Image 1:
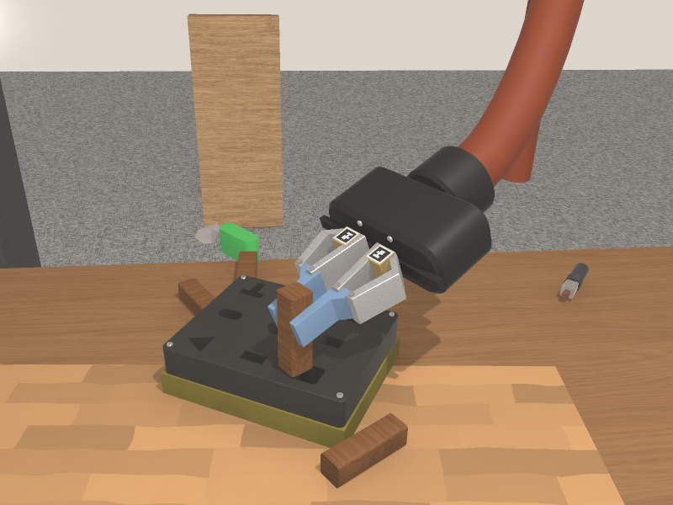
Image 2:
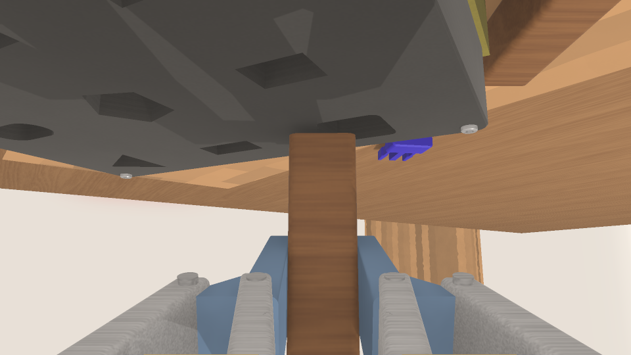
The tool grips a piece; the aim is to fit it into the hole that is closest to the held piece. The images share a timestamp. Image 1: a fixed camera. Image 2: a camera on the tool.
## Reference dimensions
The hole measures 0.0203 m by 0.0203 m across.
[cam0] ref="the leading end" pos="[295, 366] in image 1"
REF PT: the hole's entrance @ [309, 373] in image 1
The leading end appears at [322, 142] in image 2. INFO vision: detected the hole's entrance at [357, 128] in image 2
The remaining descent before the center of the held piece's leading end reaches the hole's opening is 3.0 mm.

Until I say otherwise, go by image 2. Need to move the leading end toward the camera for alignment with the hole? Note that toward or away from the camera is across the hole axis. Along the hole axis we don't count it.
Yes
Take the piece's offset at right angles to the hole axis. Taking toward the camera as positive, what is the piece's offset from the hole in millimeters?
-4.3 mm
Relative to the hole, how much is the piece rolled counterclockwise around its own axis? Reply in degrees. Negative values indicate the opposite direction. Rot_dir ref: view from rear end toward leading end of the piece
-26
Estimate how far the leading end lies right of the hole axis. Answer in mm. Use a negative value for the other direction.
-11.0
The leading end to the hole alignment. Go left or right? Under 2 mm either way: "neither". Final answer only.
Right
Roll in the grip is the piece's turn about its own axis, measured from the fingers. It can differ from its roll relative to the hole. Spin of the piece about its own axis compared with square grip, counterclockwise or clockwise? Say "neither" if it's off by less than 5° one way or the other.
neither
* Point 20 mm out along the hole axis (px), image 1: [309, 352]
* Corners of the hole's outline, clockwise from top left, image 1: [302, 362], [326, 369], [315, 385], [291, 377]
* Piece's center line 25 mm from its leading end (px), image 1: [295, 339]
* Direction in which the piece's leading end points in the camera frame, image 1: [-0.02, 0.88, 0.47]
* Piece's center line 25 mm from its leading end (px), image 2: [322, 220]
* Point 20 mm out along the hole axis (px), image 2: [358, 192]
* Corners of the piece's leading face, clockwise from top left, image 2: [288, 133], [356, 132], [351, 150], [292, 151]
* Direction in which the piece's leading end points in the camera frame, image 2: [0.00, -0.98, 0.21]
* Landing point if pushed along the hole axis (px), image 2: [322, 133]
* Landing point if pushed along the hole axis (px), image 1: [295, 369]
